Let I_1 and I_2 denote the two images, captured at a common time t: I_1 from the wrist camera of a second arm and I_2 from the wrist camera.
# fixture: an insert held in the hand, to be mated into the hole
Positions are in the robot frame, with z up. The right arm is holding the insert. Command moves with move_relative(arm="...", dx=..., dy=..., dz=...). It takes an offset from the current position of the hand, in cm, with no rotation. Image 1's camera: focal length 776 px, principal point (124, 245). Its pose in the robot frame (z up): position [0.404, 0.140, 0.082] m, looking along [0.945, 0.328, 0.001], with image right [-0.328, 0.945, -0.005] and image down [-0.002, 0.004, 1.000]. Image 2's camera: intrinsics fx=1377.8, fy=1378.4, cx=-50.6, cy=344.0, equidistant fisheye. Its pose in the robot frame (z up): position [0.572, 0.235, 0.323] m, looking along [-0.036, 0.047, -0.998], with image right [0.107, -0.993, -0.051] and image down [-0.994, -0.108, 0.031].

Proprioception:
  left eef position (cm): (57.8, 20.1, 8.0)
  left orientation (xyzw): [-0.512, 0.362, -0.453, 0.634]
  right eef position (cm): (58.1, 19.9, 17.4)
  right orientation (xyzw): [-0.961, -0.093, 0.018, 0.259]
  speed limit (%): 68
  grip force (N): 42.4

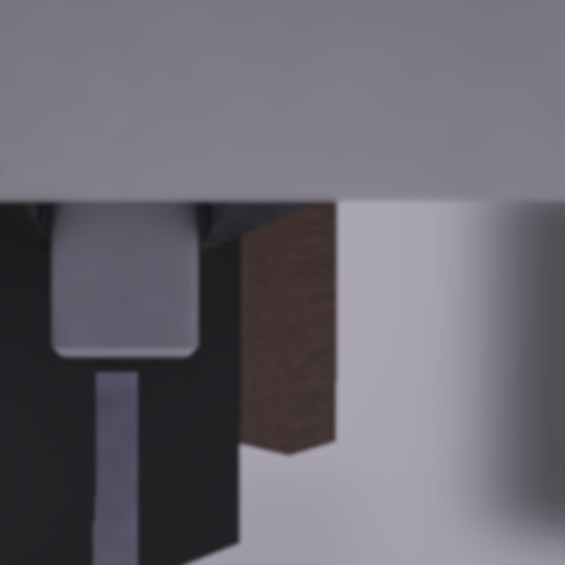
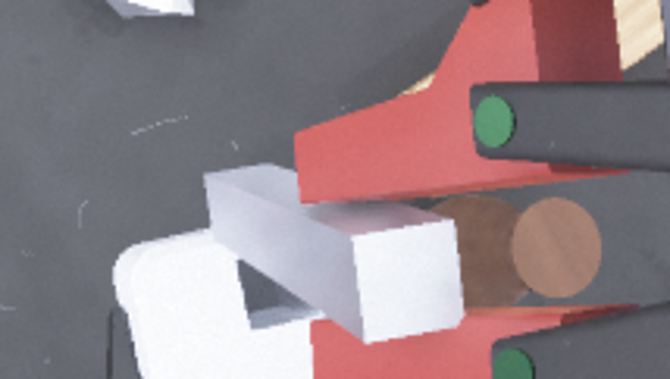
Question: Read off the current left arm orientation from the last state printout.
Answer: [-0.512, 0.362, -0.453, 0.634]
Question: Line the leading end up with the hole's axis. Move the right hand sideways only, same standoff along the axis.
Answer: move_relative(arm="right", dx=-1.2, dy=-0.9, dz=-0.1)
